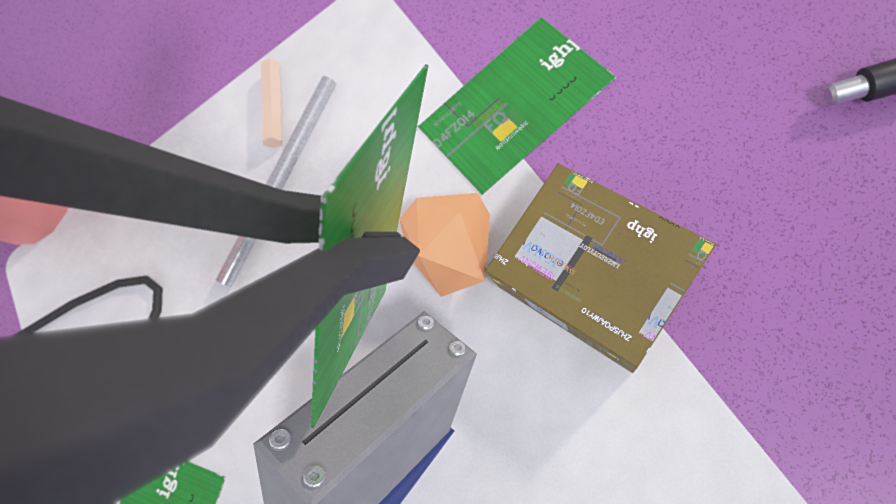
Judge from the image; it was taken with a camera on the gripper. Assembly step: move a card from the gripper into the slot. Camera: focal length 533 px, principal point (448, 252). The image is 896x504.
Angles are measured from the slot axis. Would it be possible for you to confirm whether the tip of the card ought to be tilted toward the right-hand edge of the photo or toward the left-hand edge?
It ought to be tilted toward the right-hand edge.
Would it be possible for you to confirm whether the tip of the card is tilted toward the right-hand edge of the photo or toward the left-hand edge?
It is tilted toward the left-hand edge.
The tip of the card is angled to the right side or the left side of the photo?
It is angled to the left side.
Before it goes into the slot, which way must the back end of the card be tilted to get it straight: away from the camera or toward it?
The back end must be tilted 2° away from the camera.
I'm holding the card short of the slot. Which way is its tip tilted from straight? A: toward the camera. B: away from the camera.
B
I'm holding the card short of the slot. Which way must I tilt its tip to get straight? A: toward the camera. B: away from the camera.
A
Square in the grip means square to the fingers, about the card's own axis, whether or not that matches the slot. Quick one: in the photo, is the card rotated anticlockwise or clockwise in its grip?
It's rotated anticlockwise in its grip.
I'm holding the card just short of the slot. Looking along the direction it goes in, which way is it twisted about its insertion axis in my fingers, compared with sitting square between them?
Counterclockwise
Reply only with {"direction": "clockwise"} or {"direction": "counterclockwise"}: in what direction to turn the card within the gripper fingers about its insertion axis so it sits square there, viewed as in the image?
{"direction": "clockwise"}
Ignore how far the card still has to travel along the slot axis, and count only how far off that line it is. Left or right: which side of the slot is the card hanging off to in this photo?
left
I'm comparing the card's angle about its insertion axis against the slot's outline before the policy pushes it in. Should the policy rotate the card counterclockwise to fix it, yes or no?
No.
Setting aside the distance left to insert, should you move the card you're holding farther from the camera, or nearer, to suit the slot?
Nearer
